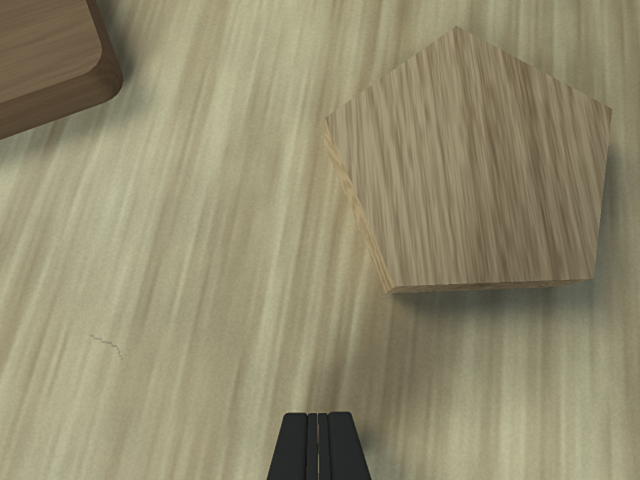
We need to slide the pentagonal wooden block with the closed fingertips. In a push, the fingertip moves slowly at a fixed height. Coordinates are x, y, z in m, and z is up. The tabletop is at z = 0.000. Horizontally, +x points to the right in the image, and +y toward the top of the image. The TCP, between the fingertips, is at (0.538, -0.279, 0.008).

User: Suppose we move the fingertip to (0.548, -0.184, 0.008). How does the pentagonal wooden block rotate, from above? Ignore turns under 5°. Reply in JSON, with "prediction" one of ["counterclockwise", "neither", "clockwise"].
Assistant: {"prediction": "clockwise"}

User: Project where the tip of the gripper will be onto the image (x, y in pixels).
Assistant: (350, 105)
